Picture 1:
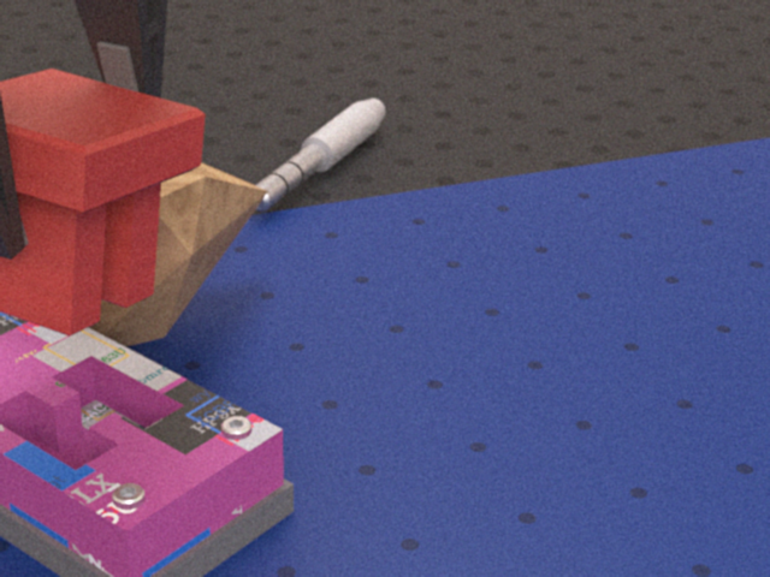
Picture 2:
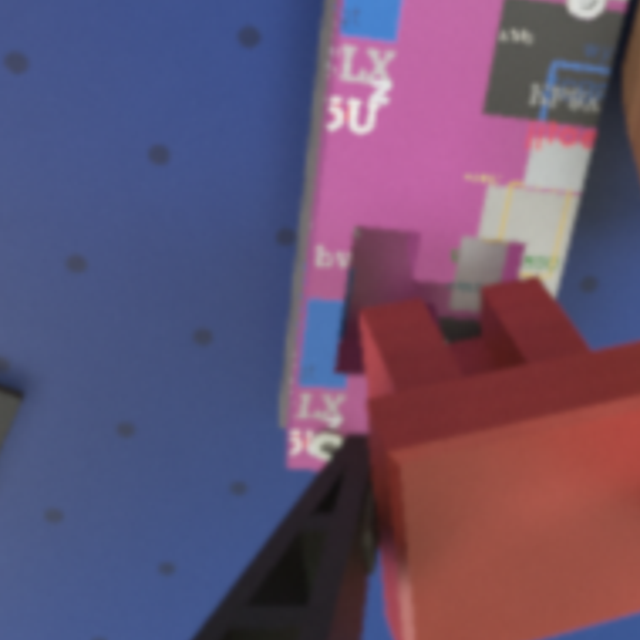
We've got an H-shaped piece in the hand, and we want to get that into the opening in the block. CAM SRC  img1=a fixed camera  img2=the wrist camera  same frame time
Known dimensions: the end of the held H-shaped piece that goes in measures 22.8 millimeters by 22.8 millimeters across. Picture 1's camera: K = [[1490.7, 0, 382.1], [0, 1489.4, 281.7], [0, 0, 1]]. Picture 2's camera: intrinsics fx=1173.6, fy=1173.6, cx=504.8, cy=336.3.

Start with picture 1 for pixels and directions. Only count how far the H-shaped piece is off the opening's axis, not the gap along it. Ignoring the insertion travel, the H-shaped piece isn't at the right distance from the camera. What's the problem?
It's too far from the camera.

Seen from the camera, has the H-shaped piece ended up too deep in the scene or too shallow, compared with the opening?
Too deep

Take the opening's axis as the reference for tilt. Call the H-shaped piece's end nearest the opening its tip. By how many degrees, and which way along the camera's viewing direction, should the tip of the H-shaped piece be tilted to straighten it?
6.3° away from the camera

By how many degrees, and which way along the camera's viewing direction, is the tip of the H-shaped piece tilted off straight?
6.3° toward the camera

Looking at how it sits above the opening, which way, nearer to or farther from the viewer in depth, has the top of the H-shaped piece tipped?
Away from the viewer

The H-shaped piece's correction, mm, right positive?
2.3 mm

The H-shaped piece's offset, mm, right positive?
-2.3 mm

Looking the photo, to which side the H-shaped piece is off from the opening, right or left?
Left

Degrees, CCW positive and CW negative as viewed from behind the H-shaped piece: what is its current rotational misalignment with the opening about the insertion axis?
12.1°

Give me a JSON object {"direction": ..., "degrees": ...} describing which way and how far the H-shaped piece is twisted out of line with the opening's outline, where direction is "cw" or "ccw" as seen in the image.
{"direction": "ccw", "degrees": 12.1}

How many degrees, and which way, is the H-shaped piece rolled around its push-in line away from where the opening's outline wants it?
12.1° counterclockwise.

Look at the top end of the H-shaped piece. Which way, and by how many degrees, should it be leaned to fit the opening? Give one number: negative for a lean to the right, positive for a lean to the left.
+7.8°

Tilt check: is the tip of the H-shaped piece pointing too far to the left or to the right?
left
